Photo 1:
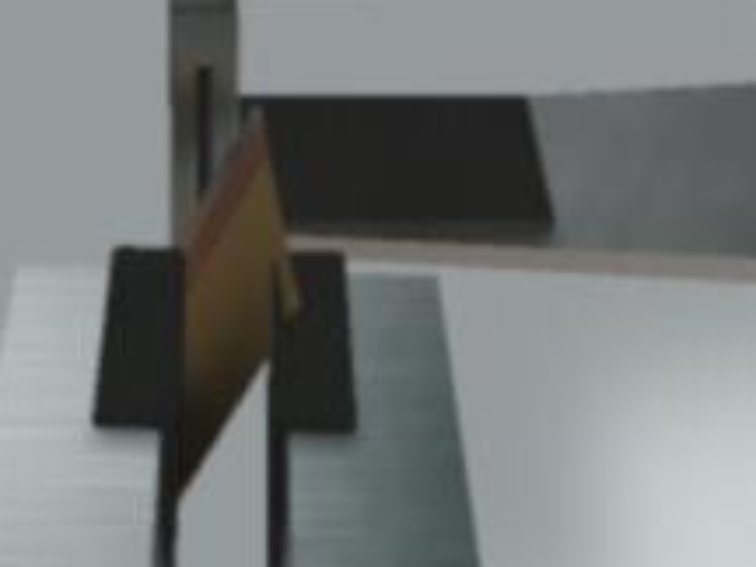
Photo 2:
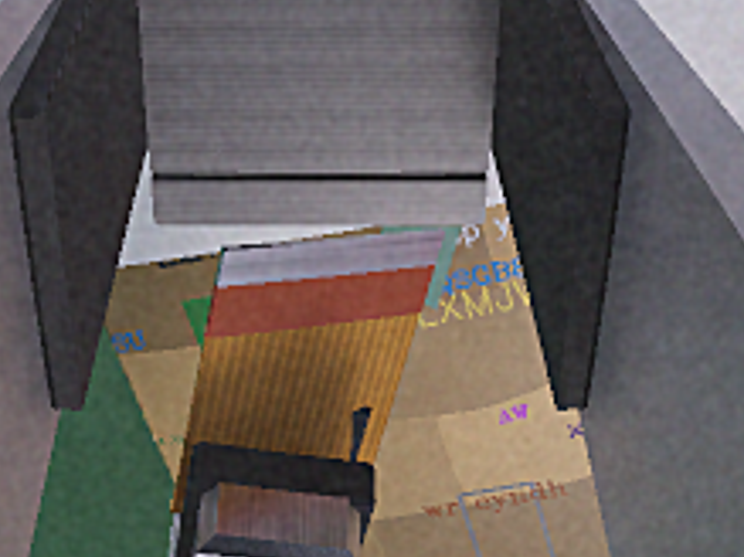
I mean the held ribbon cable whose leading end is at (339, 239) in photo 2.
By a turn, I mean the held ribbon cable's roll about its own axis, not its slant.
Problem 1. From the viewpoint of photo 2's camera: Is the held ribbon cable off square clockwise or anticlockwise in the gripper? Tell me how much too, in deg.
Anticlockwise, 26 degrees
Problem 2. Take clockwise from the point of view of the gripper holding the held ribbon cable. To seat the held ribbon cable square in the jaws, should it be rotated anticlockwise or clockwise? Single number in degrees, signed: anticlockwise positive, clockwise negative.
26
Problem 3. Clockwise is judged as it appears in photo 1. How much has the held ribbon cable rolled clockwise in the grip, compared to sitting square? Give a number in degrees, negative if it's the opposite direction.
26
